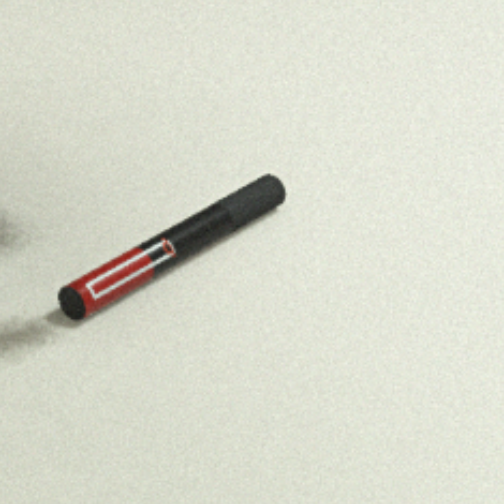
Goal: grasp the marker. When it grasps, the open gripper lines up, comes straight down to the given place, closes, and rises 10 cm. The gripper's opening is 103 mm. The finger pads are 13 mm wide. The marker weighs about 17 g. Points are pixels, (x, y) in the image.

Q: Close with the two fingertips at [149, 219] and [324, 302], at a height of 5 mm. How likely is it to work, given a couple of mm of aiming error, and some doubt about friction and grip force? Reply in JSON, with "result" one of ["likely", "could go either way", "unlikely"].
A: {"result": "likely"}
